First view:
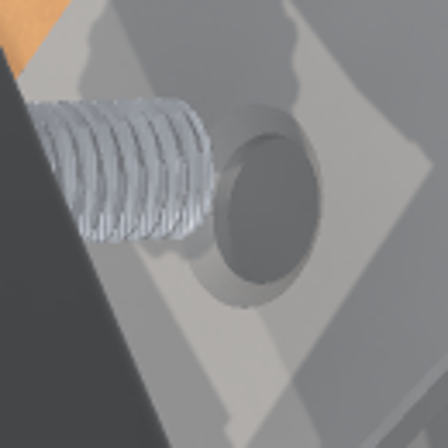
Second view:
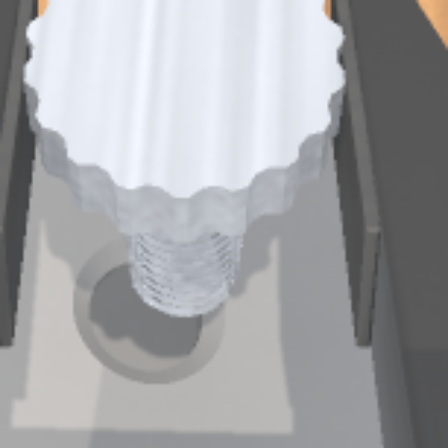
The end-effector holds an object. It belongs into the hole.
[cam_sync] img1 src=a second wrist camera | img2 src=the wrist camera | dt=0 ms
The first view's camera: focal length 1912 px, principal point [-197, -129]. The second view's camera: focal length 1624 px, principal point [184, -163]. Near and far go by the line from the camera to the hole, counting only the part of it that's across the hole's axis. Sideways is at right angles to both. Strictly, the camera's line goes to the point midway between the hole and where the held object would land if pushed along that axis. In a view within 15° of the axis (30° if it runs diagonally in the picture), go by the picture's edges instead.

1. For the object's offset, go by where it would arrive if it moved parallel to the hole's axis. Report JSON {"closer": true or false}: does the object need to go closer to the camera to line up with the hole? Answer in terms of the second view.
{"closer": true}

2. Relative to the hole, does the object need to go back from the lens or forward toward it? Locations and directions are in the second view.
Forward toward the lens, 1.0 mm.

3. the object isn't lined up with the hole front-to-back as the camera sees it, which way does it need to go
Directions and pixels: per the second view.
forward, toward the camera

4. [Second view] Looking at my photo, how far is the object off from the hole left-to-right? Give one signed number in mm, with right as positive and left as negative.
+0.8 mm

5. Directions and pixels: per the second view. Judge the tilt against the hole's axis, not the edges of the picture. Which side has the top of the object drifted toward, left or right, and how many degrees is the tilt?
Left, 13°

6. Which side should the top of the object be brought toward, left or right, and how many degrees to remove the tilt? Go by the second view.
Right, 13°

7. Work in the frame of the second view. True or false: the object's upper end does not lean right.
true
